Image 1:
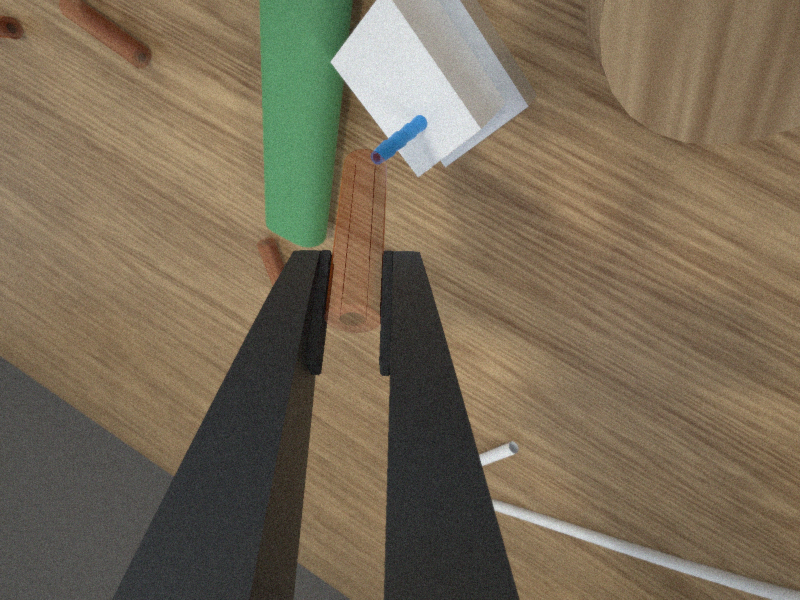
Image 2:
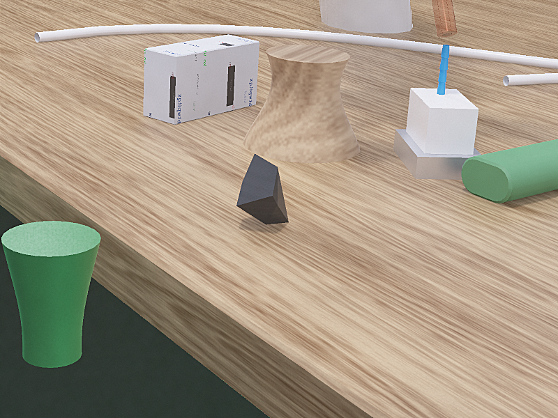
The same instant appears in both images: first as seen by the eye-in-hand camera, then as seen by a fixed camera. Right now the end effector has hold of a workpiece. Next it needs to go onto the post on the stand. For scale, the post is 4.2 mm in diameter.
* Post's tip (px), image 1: (376, 157)
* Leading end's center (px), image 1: (365, 166)
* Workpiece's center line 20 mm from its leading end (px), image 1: (360, 233)
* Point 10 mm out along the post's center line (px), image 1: (354, 175)
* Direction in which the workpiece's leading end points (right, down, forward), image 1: [0.01, -0.84, 0.55]
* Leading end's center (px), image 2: (447, 34)
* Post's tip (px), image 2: (446, 45)
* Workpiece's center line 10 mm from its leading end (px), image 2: (444, 15)
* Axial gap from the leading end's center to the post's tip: 5 mm
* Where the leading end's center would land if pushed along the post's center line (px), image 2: (446, 45)
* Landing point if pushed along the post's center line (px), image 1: (376, 157)
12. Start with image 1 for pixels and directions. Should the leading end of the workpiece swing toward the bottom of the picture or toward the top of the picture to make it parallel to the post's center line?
Down
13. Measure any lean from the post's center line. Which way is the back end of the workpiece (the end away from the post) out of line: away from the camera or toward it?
Toward it
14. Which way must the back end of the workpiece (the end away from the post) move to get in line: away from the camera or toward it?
Away from the camera
